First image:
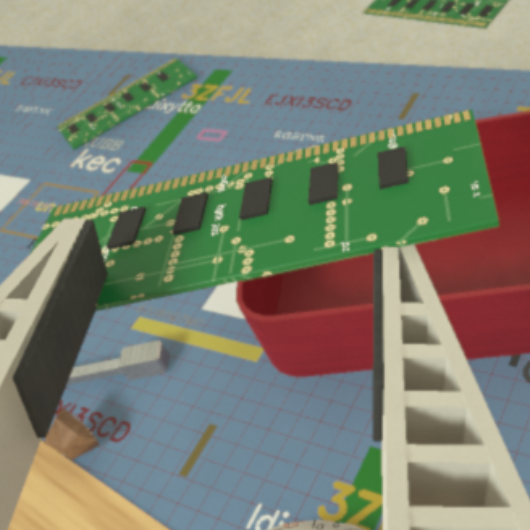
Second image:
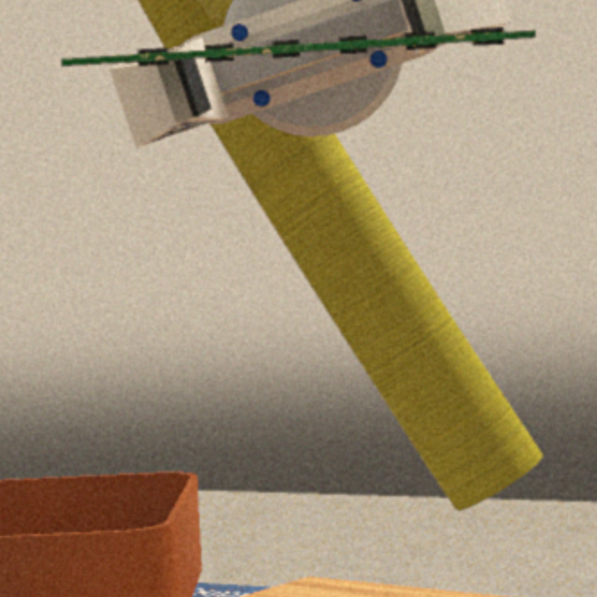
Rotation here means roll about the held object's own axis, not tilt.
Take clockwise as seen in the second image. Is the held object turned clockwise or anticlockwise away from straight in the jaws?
clockwise
